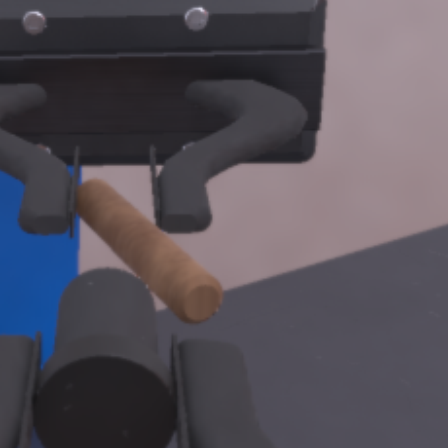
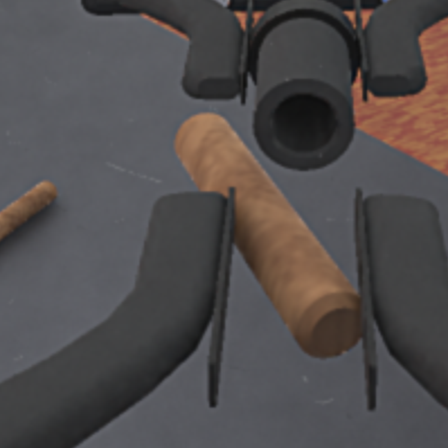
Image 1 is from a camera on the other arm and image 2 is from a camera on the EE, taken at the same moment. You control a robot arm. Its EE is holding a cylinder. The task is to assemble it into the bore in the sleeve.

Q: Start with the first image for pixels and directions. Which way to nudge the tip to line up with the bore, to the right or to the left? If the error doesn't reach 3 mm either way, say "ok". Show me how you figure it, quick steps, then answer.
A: Tip at (201, 302), bore at (106, 311)
Gap along the axis ≈ 3.1 mm
Pushed straight in, it lands at (203, 313)
Its miss has a component of 96.3 px to the right
Scale that way ≈ 7.76 px/mm
Offset = 96.3 / 7.76 = 12.4 mm
Final answer: left
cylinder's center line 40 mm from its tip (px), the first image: (96, 203)
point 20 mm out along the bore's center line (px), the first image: (108, 250)
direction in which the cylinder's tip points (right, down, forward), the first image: [0.31, 0.39, -0.86]
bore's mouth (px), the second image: (303, 125)
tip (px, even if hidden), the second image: (201, 137)
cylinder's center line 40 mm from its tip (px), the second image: (325, 314)
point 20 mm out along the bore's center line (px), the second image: (303, 204)
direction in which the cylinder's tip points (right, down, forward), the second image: [-0.33, -0.42, 0.84]
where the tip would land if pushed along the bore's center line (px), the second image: (202, 126)

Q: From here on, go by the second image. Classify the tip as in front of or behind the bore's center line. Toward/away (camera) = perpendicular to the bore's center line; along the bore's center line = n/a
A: behind

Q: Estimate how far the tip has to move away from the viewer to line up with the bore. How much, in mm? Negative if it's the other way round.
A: -1.3
